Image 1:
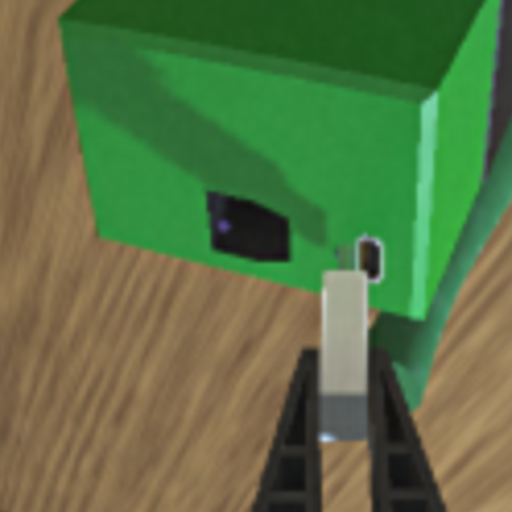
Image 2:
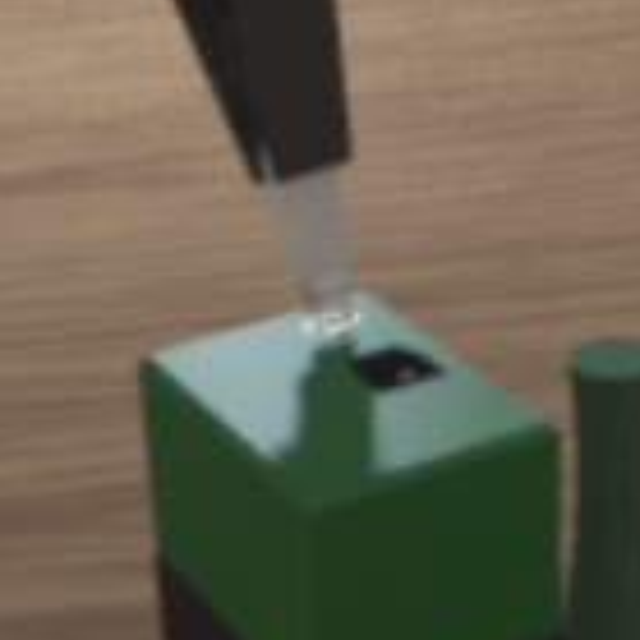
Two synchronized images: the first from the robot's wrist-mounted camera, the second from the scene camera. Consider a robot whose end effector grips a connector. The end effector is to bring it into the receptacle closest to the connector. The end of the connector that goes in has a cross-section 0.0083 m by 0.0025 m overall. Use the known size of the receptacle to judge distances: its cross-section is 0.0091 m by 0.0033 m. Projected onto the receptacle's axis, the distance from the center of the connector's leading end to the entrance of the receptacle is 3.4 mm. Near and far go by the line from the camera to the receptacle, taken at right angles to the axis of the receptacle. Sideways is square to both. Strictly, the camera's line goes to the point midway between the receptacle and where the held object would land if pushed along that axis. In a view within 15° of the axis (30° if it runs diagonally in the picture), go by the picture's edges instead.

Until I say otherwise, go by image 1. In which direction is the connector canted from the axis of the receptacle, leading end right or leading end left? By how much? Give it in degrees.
left, 18°
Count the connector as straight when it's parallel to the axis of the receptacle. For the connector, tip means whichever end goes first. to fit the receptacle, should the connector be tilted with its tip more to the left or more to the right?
right
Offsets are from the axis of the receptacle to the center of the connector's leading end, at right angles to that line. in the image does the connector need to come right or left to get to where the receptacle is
right
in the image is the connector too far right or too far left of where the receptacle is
too far left
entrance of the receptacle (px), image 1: (369, 260)
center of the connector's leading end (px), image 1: (346, 262)
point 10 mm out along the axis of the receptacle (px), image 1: (348, 303)
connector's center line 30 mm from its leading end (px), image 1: (343, 414)
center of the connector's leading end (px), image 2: (330, 312)
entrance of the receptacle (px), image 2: (332, 322)
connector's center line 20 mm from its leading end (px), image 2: (305, 196)
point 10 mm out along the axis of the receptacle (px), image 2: (329, 268)
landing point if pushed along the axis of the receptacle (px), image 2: (331, 329)
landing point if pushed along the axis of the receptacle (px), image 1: (354, 248)
